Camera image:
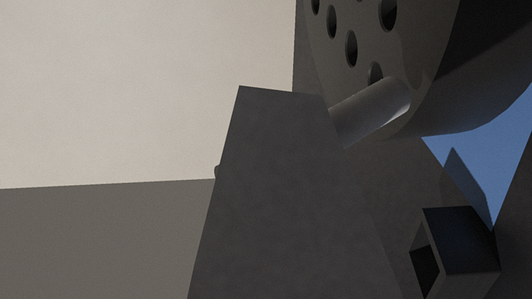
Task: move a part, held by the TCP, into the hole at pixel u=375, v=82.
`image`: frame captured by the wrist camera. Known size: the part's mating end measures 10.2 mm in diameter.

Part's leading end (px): [397, 93]
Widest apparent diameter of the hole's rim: 39 px
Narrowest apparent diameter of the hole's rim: 15 px
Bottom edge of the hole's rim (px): [376, 101]
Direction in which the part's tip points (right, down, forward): [0.80, -0.45, 0.40]
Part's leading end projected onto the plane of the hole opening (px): [417, 91]
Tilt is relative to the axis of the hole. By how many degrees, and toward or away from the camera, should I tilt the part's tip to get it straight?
19 degrees, toward the camera.
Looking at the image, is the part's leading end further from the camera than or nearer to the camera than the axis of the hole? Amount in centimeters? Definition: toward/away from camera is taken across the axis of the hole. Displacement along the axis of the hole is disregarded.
Nearer, 2.78 cm
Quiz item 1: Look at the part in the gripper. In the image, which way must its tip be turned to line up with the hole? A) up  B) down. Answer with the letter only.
B
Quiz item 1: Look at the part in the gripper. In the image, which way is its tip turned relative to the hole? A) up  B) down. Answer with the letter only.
A
